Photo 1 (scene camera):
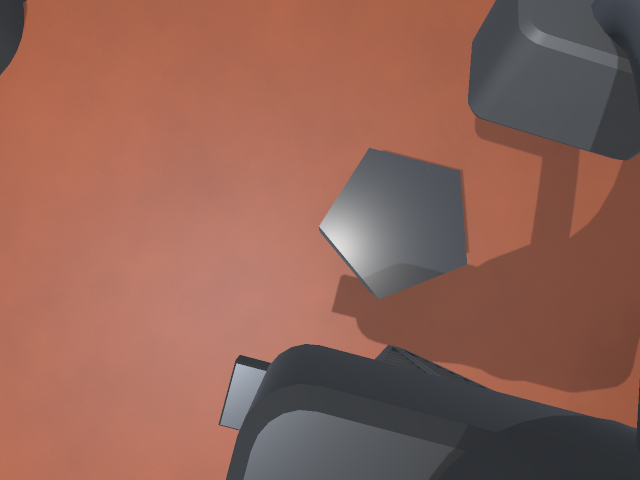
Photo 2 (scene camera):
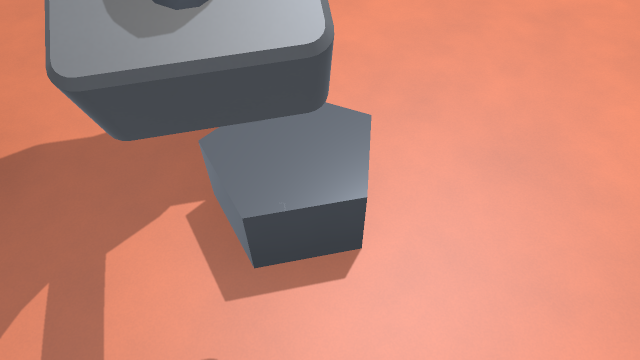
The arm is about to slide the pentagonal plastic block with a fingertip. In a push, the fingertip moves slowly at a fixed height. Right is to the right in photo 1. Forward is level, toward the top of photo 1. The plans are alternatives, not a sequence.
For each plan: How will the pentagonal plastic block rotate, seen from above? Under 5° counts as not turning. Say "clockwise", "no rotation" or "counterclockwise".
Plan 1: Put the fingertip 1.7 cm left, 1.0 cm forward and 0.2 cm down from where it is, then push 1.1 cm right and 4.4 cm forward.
no rotation
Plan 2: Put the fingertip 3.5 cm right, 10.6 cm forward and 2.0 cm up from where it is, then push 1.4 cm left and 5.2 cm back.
clockwise
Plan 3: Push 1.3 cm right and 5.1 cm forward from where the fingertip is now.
counterclockwise
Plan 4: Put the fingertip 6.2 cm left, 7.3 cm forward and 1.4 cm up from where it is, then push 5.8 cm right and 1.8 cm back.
counterclockwise
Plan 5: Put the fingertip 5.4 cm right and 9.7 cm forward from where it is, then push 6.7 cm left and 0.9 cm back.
counterclockwise
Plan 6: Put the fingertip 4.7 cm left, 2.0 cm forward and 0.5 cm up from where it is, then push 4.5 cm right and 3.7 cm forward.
counterclockwise
